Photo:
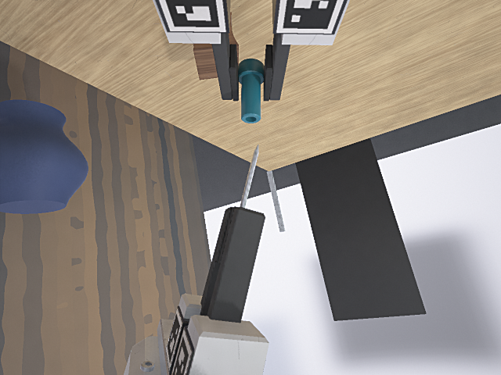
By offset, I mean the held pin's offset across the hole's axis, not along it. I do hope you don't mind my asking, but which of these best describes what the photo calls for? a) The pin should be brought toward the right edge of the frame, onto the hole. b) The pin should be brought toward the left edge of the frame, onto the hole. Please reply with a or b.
b
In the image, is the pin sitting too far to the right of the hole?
Yes
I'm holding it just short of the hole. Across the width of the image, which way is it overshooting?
To the right.
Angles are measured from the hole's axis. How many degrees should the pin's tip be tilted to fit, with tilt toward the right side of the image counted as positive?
-14°
